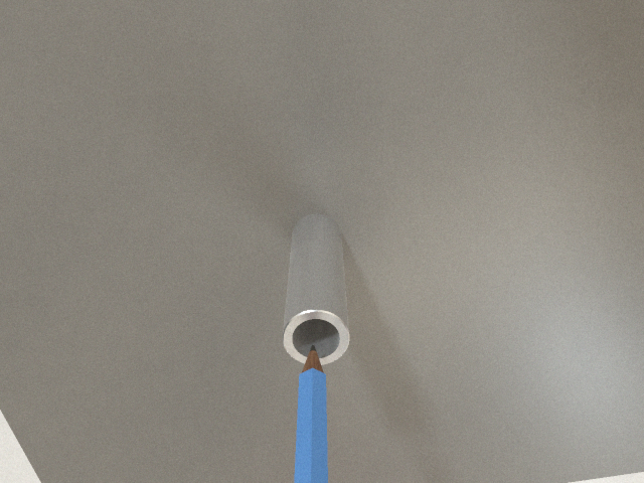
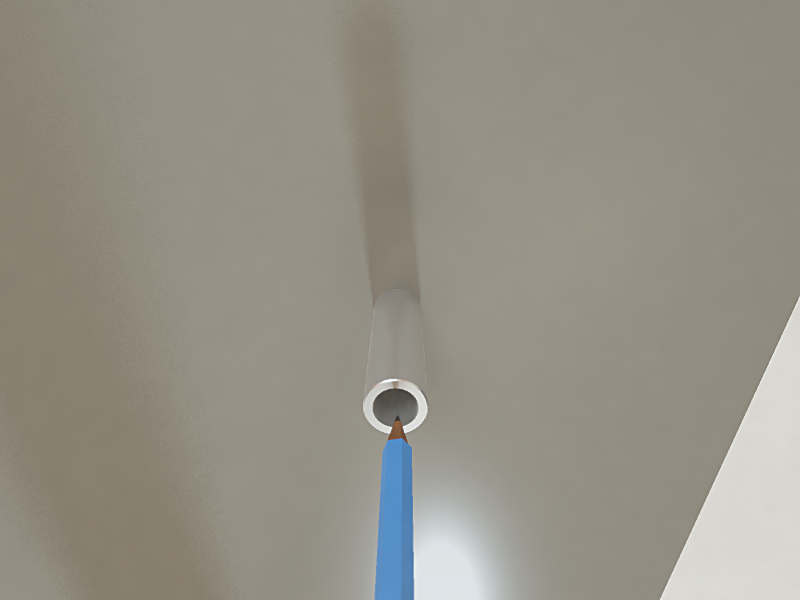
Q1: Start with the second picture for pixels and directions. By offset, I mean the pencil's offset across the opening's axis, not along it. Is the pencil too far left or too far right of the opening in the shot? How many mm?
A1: Right, 0.7 mm
